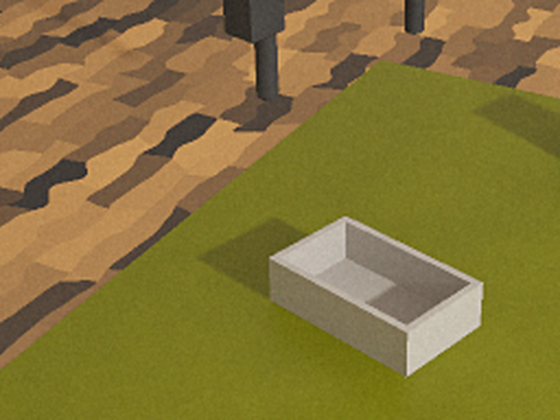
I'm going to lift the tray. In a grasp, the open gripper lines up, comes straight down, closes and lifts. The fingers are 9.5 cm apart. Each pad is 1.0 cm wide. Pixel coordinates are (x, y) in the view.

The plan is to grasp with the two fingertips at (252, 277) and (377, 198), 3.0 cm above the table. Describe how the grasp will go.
The fingers miss it, and close on air.
